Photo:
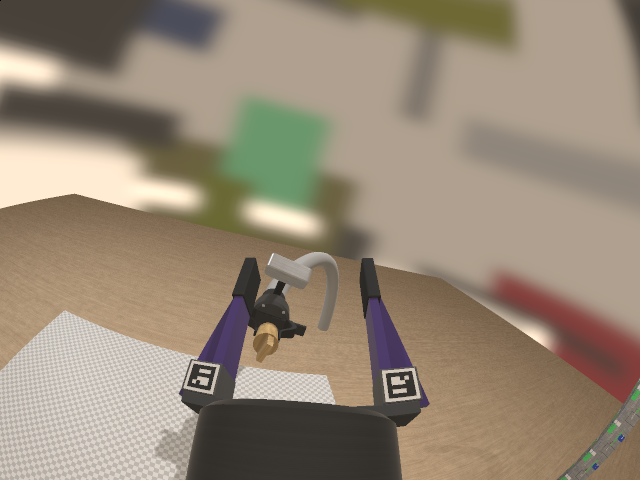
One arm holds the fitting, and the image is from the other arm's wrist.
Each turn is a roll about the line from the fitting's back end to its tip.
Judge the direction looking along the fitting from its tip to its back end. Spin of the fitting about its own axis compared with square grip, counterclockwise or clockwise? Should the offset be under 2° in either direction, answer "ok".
Clockwise
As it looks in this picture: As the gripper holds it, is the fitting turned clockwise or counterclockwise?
Clockwise
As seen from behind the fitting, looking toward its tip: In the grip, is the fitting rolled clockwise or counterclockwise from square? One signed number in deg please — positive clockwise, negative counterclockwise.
-12
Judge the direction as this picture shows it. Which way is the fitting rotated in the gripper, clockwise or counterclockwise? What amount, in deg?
Clockwise, 12°
